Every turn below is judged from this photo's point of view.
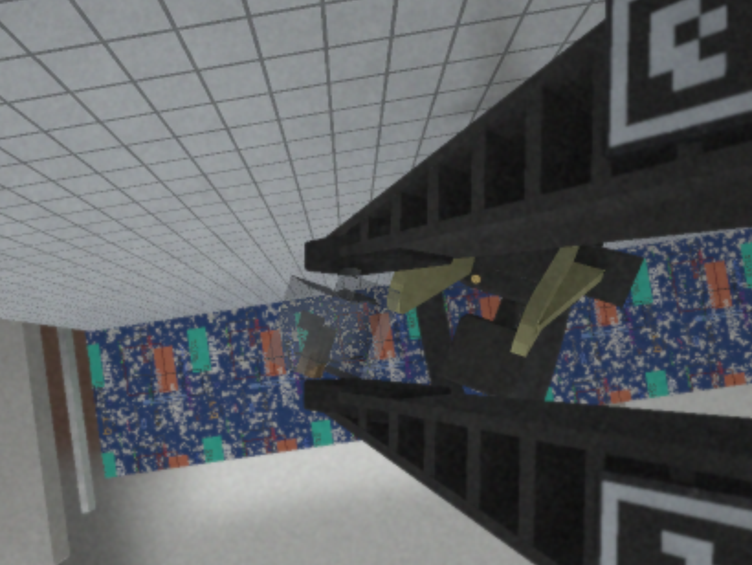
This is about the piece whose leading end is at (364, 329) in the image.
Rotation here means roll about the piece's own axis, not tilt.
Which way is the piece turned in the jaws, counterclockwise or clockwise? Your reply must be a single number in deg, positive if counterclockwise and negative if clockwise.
-18.8
